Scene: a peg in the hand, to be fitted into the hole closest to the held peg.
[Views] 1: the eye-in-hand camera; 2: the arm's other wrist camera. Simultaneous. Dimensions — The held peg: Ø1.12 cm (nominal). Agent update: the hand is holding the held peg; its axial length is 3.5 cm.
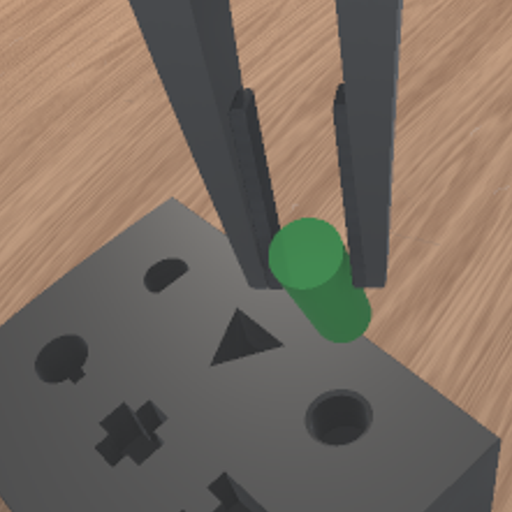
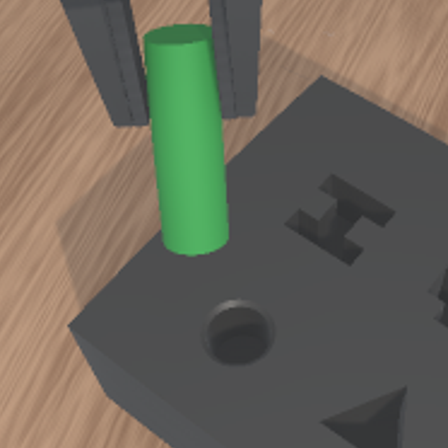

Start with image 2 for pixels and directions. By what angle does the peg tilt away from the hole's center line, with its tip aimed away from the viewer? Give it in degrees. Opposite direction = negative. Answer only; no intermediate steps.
-25
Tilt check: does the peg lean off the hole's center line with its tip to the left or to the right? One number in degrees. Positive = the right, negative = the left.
-5
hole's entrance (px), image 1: (338, 417)
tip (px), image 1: (342, 314)
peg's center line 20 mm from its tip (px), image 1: (323, 283)
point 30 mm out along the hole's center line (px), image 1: (322, 335)
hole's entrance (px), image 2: (237, 332)
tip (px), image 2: (196, 237)
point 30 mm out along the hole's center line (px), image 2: (225, 253)
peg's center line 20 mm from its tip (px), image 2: (186, 127)
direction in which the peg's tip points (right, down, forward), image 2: [-0.02, 0.78, 0.63]
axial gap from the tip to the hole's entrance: 36.0 mm
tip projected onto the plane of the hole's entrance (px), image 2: (216, 335)
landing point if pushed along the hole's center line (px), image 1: (358, 416)
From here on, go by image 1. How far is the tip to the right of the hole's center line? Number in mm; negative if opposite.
4.4
